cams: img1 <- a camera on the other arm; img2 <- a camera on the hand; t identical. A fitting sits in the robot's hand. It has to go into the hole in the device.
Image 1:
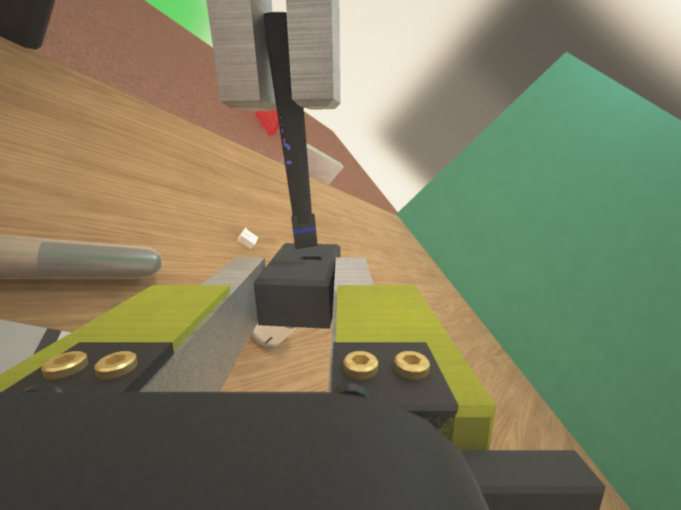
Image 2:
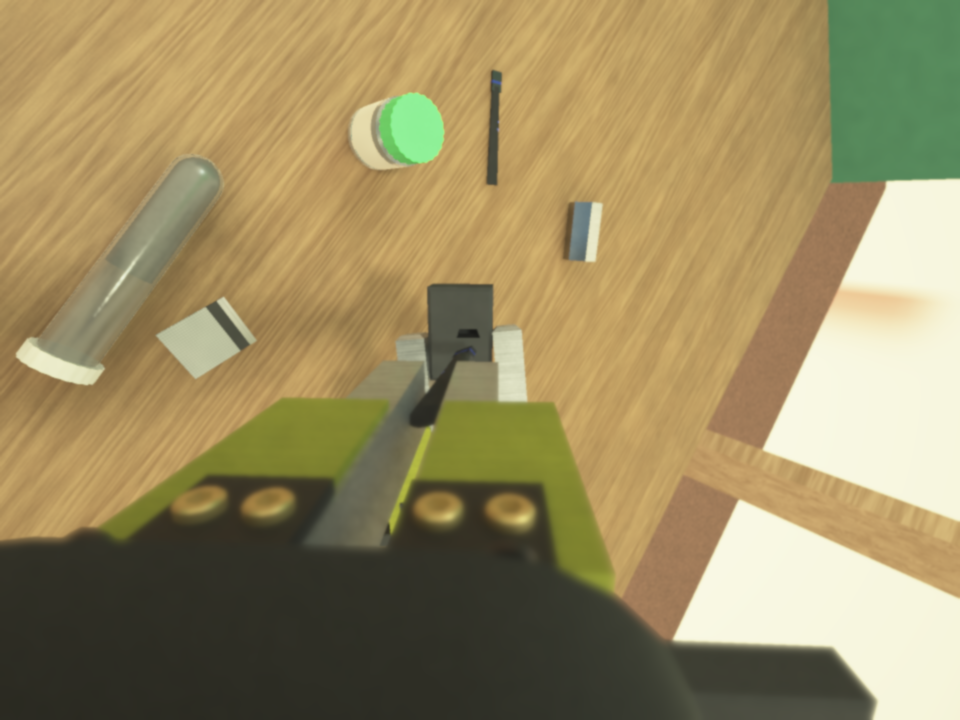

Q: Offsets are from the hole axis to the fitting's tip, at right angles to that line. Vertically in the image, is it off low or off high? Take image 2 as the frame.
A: Low
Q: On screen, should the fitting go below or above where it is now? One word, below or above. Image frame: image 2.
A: above
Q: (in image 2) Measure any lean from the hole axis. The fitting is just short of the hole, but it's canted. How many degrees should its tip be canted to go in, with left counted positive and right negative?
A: +3.2°
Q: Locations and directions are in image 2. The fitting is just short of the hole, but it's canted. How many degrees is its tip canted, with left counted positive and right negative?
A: -3.2°
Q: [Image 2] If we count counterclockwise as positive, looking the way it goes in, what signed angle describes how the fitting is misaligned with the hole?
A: 21.1°
